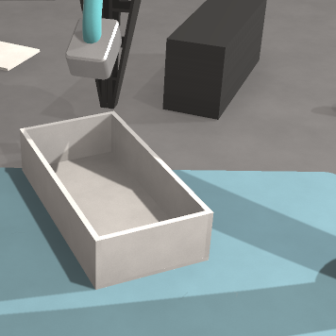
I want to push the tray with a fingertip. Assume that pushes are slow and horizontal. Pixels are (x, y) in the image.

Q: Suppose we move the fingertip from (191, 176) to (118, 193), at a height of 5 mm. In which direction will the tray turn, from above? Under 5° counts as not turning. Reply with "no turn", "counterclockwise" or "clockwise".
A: counterclockwise
